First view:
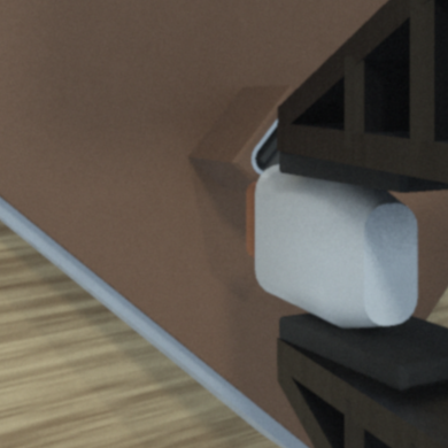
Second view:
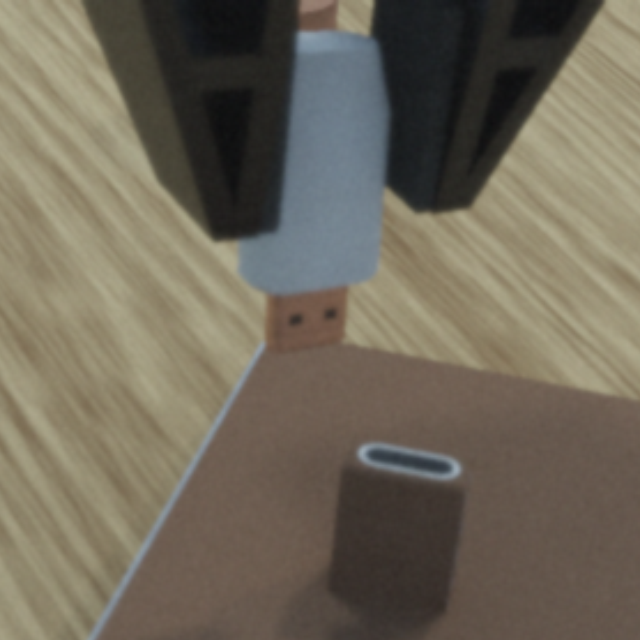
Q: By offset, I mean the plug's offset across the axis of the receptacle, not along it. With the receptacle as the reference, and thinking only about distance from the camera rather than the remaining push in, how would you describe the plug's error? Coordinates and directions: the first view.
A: Closer to the camera than the target

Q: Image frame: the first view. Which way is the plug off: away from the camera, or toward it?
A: toward

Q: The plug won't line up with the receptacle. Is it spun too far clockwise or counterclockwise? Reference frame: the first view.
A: It's spun 41° too far counterclockwise.

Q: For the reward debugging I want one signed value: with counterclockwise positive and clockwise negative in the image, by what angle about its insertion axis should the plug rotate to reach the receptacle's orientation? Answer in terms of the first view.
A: -41°

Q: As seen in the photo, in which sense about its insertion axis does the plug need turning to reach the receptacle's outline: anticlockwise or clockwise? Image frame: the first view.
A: clockwise

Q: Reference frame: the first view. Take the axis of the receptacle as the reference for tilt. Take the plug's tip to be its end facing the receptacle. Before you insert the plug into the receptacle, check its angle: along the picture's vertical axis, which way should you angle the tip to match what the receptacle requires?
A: Down

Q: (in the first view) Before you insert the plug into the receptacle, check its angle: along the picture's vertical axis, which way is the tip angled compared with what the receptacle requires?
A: Up

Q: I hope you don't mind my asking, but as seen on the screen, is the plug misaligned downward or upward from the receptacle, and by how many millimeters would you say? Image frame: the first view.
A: Downward, 9.4 mm

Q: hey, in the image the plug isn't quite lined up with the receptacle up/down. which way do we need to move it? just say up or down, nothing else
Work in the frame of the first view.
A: up
